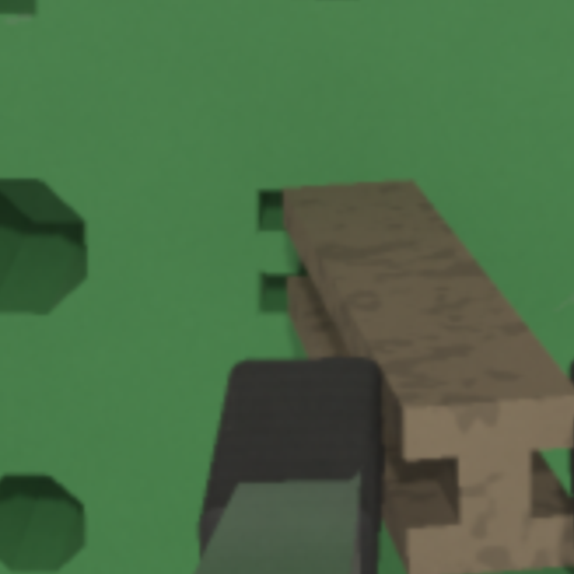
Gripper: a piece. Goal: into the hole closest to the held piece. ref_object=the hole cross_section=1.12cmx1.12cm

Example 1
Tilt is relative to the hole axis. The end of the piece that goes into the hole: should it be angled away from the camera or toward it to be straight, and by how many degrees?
Toward the camera, 10°
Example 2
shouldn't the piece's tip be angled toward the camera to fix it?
yes
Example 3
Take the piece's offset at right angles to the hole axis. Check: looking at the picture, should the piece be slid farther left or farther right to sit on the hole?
Farther left
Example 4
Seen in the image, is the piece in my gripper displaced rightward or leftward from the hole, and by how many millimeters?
Rightward, 2 mm
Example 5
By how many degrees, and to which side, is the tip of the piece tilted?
10° to the left
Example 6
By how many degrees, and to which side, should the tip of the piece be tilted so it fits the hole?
10° to the right
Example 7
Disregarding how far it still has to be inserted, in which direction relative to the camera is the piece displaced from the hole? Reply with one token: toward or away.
toward
